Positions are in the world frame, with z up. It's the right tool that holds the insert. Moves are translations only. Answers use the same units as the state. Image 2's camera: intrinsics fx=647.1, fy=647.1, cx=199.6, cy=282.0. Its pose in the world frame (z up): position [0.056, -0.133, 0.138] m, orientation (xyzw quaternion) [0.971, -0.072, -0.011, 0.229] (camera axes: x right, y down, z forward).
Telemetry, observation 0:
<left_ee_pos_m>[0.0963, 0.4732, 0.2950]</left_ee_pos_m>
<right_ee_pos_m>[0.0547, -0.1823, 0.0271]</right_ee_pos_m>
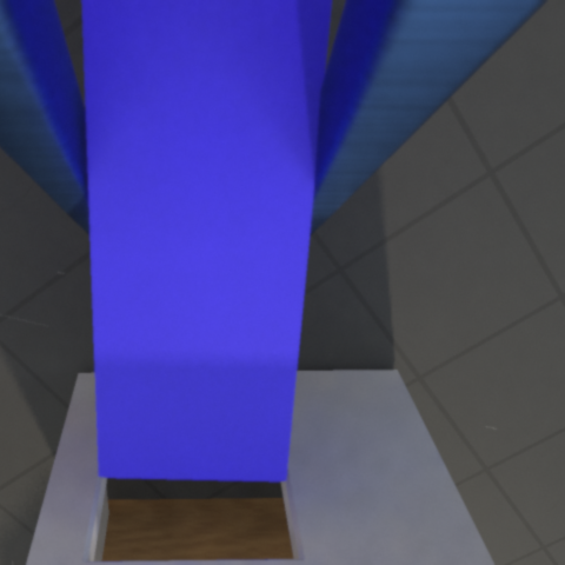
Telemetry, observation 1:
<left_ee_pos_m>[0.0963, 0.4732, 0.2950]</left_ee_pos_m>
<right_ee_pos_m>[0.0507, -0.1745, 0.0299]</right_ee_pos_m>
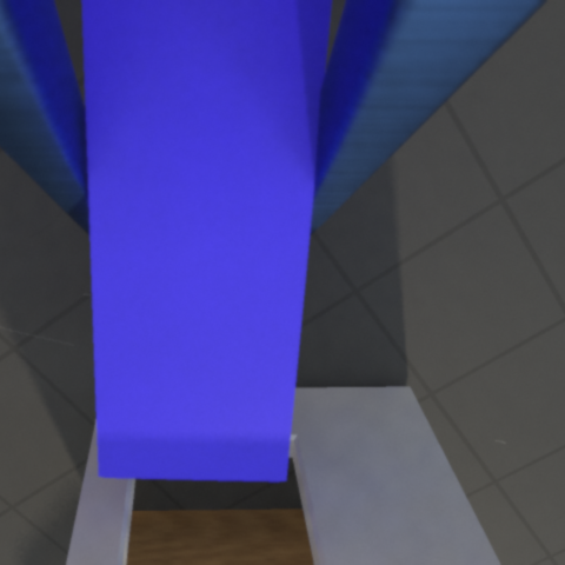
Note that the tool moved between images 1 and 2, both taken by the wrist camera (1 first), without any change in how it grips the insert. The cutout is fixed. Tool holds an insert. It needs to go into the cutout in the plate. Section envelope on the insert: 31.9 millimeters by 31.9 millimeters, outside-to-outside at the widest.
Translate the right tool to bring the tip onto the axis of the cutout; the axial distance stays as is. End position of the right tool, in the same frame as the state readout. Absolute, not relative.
[0.0556, -0.1752, 0.0298]
